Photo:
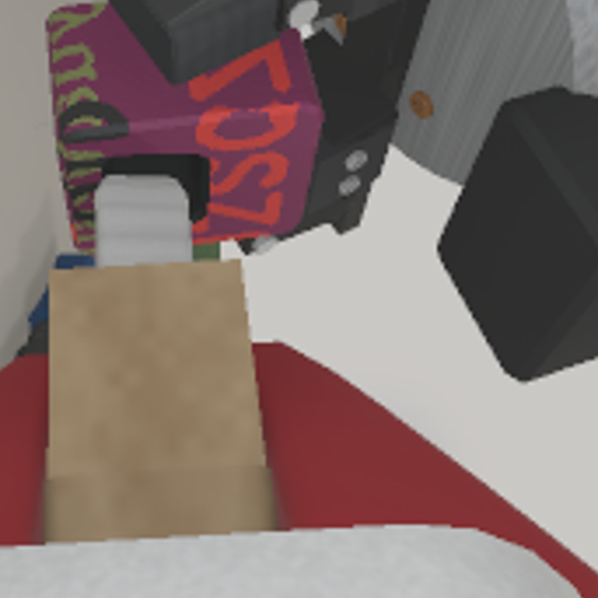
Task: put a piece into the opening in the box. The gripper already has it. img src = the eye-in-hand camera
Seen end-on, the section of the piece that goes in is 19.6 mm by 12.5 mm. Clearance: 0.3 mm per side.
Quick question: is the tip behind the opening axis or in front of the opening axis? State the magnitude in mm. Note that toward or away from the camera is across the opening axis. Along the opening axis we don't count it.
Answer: 1.2 mm behind
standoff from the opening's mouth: 0.6 mm
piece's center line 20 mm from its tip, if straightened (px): (160, 335)

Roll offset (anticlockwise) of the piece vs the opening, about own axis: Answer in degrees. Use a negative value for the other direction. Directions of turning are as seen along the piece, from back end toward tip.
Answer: 0.0

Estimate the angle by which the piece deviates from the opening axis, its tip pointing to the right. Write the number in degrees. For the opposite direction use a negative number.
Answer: +4.2
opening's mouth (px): (157, 195)
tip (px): (142, 205)
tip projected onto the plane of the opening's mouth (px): (141, 202)

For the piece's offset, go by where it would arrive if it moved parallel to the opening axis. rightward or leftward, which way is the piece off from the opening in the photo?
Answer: leftward

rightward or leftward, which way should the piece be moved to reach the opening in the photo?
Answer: rightward
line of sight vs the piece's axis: 58.7°
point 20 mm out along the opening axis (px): (177, 325)
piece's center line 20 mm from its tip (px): (149, 336)

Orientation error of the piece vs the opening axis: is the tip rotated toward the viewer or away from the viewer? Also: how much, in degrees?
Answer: 0.4° away
